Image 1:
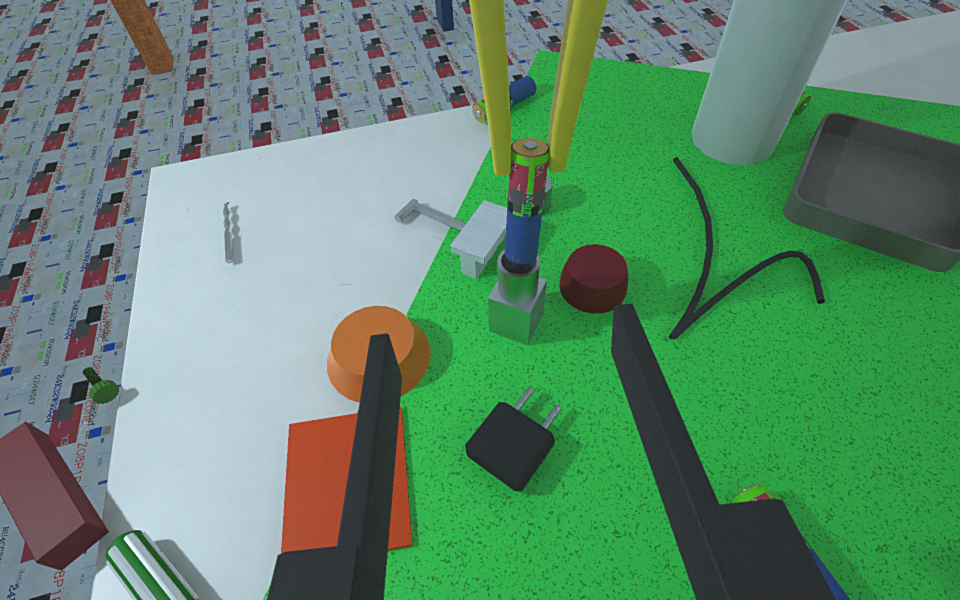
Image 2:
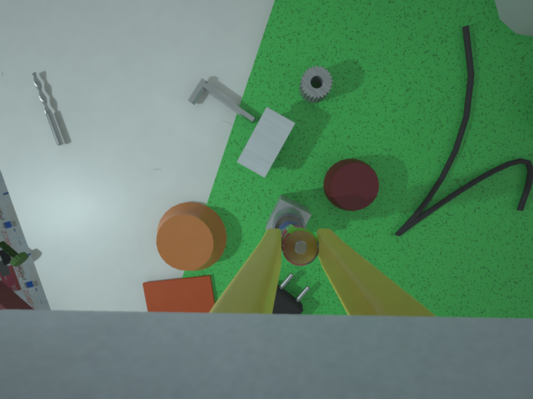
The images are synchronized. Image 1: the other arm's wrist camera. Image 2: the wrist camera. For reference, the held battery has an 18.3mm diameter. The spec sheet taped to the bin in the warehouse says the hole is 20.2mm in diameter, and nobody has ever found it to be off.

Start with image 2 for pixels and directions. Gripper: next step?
Swing the held battery's back end 3° to the left and 8° toward the bottom of the picture, pivoting on its tip. Shift the held battery 1 mm to the left and 2 mm toward the top of the picture. Then push it straight in.
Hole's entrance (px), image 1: (518, 260)
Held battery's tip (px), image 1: (521, 253)
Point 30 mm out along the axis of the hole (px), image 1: (520, 222)
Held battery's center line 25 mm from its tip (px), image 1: (524, 216)
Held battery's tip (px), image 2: (290, 233)
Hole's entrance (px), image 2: (289, 229)
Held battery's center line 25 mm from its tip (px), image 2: (293, 237)
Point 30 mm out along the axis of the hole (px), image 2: (290, 239)
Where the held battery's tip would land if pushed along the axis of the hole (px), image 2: (290, 231)
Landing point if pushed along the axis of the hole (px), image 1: (520, 262)
